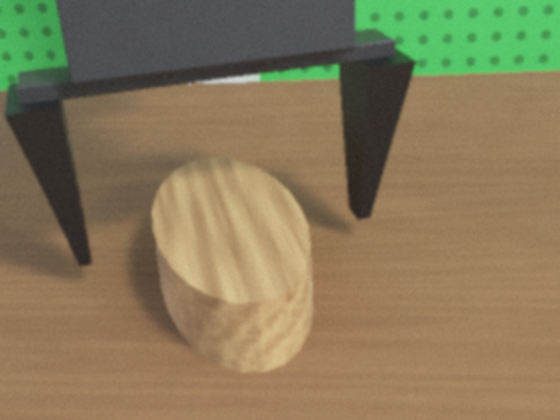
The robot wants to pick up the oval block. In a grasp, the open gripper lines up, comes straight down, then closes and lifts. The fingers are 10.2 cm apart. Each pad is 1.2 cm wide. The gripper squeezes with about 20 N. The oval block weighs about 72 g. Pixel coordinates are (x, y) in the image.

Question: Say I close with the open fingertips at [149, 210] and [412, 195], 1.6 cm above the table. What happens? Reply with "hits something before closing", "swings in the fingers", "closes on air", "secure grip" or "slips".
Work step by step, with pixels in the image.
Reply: Way in: clear.
The fingers overlap it by 0.9 cm from their tips.
Width at the pads: 4.7 cm
Once gripped, the pads press on it about 10° from head-on.
Weight: about 72 g
Center of mass: [230, 249], 2.8 cm horizontally from the middle of where it's gripped
The pads can hold that.
Answer: secure grip
